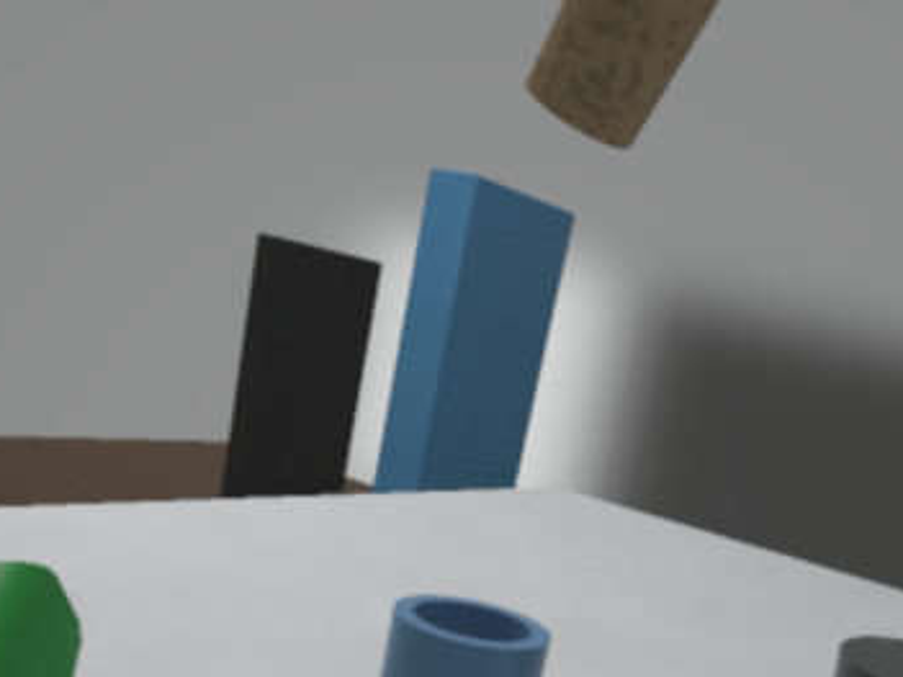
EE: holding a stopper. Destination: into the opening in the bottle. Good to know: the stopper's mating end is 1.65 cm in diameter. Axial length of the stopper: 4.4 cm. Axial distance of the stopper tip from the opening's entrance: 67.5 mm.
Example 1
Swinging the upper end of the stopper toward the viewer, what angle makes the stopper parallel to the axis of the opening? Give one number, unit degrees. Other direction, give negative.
-22

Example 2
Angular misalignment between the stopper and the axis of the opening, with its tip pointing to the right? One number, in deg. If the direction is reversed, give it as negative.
-17

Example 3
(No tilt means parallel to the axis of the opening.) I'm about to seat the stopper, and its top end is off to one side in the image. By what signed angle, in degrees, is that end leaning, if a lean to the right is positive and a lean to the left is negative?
17°

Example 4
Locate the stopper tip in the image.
(579,114)

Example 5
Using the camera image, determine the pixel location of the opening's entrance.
(472,620)

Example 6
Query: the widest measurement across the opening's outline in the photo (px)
121 px

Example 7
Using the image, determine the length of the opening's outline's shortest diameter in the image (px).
33 px

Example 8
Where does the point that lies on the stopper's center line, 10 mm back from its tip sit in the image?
(620,35)

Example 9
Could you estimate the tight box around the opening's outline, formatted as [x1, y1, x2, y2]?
[413, 600, 531, 642]

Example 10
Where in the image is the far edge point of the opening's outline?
(475,605)

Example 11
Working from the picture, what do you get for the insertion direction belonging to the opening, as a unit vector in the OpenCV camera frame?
[-0.20, 0.94, 0.27]

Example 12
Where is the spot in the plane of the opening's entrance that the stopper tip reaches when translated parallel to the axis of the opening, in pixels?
(470,620)

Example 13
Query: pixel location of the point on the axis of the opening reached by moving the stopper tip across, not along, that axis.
(581,114)
